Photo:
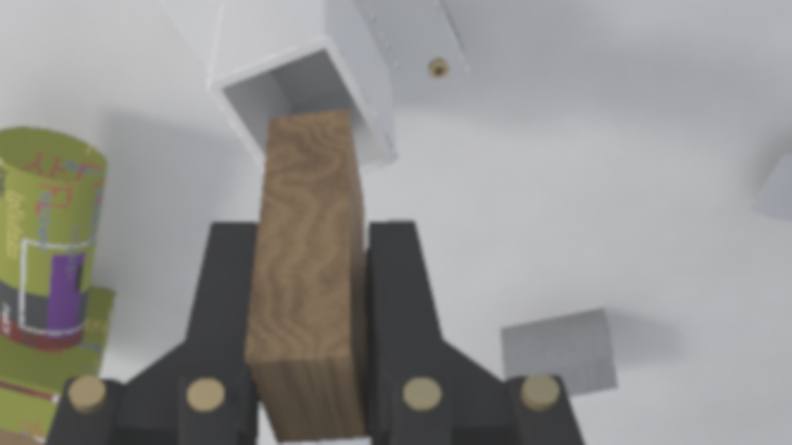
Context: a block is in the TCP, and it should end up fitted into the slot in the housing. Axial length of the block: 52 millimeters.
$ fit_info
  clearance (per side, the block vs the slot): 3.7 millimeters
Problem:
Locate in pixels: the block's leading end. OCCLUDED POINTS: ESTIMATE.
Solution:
[318, 158]
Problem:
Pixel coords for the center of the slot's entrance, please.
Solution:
[305, 124]
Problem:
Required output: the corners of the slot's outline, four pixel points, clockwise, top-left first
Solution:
[220, 88], [325, 47], [385, 158], [288, 191]
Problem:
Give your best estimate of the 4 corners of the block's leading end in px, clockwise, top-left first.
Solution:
[272, 118], [345, 109], [361, 196], [293, 203]
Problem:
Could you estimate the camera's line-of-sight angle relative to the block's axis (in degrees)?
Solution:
39.4 deg
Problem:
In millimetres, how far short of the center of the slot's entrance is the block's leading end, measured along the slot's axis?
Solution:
10.5 mm
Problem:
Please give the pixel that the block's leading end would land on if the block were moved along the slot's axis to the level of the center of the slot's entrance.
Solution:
[318, 121]
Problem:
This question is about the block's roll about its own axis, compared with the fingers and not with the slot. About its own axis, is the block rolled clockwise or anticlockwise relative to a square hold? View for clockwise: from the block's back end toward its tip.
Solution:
Anticlockwise
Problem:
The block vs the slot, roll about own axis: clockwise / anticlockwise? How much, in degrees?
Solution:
Clockwise, 15.4 deg
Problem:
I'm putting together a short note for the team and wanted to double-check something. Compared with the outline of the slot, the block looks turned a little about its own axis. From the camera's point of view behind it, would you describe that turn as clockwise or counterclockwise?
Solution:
Clockwise
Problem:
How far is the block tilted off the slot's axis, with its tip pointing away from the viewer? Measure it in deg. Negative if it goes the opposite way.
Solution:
1.8
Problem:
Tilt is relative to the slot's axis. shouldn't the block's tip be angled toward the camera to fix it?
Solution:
yes
